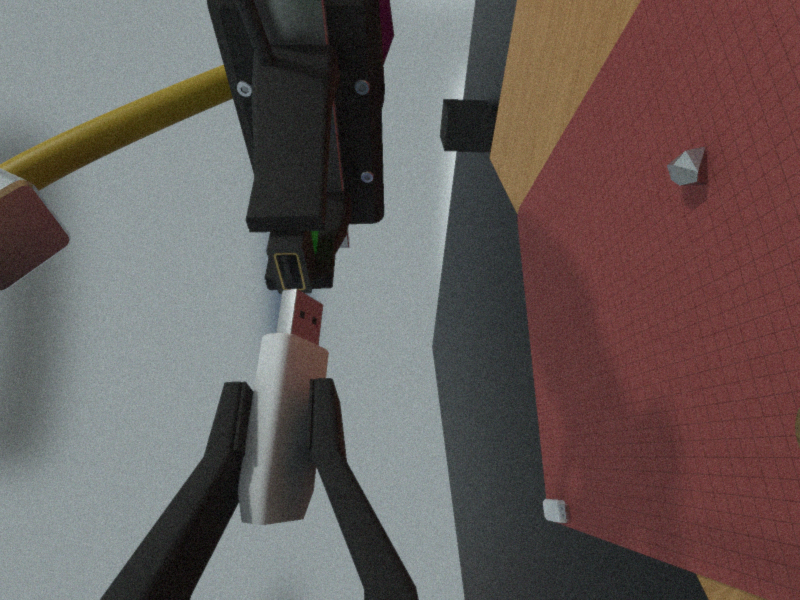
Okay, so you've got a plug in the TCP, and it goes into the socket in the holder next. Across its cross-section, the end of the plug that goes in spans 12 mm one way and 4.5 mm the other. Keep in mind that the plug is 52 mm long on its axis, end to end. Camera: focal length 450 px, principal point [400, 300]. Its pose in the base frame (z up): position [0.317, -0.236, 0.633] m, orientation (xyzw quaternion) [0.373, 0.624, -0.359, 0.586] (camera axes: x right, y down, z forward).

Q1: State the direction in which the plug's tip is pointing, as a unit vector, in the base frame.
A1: [-0.68, -0.73, -0.06]
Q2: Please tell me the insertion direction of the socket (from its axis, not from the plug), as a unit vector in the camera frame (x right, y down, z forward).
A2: [-0.05, -0.75, 0.65]
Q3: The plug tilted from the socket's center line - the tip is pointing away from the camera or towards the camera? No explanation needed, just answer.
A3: Towards
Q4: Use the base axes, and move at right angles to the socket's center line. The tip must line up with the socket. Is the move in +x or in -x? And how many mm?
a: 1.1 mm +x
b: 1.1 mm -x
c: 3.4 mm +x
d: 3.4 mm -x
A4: d
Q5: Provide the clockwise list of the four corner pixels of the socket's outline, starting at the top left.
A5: [275, 254], [295, 254], [303, 288], [284, 289]
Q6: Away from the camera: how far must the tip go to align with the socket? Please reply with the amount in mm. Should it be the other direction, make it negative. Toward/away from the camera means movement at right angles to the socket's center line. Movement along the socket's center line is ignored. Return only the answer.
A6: -2.9
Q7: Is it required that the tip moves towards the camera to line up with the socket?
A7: Yes
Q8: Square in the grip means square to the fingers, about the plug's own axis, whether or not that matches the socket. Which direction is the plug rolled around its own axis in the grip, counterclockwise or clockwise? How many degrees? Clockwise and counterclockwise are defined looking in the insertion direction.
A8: Counterclockwise, 25°
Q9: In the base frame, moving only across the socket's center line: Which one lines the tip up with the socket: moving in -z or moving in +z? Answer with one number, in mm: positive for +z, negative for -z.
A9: 3.5
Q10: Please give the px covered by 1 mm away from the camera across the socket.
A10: 2.7
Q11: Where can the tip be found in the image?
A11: [303, 297]
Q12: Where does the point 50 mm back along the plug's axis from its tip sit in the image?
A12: [275, 512]
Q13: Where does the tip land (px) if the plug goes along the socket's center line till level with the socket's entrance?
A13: [305, 282]
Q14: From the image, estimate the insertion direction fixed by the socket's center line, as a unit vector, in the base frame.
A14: [-0.36, -0.93, 0.02]
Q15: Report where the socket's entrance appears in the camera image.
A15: [290, 272]
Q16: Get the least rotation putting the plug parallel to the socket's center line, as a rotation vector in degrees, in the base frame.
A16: [-4, 2, 21]
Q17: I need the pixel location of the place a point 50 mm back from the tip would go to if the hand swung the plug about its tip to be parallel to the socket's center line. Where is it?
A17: [278, 502]
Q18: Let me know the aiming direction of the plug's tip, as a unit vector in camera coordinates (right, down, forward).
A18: [0.05, -0.94, 0.34]
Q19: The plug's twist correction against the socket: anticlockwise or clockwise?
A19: The twist correction is clockwise.
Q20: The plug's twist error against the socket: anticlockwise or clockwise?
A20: The twist error is anticlockwise.
